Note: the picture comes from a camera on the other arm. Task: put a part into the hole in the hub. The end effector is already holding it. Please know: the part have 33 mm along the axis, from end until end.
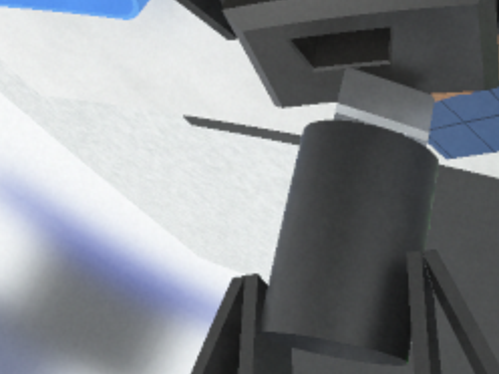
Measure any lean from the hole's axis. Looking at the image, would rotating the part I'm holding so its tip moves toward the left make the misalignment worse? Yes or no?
No

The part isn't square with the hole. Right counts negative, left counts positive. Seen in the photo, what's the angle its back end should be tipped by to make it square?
-7°

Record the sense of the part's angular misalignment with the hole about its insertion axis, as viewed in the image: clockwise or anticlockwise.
clockwise

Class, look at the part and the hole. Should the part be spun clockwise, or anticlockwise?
anticlockwise

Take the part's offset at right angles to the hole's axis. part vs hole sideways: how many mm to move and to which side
5.0 mm, left

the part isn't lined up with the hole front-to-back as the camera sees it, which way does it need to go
forward, toward the camera

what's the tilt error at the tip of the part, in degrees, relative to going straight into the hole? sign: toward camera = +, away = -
+6°
